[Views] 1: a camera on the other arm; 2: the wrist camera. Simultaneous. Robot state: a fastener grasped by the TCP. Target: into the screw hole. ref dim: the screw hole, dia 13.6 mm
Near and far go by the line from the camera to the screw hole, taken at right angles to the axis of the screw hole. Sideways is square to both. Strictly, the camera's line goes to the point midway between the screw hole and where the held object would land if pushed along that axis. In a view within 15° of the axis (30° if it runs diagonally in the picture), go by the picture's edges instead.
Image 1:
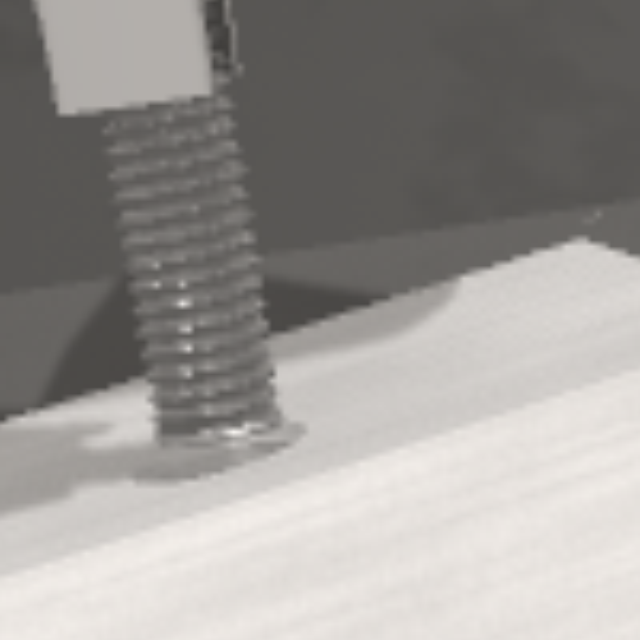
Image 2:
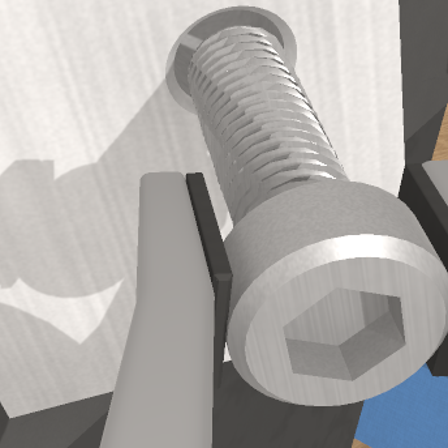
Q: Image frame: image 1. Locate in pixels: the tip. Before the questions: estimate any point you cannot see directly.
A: x=220, y=432
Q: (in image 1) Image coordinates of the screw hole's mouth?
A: x=219, y=452
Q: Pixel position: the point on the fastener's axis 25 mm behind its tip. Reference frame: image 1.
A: x=171, y=145
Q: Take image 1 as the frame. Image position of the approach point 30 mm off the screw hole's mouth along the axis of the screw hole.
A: x=116, y=118
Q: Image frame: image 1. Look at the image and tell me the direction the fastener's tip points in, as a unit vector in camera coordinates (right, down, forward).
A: [0.13, 0.94, 0.31]
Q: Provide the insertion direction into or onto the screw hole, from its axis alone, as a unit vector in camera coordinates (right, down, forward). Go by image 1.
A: [0.25, 0.90, 0.36]
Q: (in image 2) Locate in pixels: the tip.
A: x=235, y=69
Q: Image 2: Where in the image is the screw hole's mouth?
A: x=231, y=65
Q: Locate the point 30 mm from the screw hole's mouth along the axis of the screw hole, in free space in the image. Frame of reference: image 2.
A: x=301, y=239
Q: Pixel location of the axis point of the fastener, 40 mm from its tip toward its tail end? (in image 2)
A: x=325, y=289
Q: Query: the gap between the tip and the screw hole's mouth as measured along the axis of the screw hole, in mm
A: 1.8 mm
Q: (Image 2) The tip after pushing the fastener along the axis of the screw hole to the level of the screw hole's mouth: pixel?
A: x=232, y=60
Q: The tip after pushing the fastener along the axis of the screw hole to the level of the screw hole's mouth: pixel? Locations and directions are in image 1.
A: x=225, y=451
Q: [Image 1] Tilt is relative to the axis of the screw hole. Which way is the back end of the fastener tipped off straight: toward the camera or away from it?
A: The back end is tipped away from the camera.
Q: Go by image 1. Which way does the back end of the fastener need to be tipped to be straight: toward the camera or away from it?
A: The back end needs to be tipped toward the camera.
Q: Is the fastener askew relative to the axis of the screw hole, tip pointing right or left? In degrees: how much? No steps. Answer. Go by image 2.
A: 0°
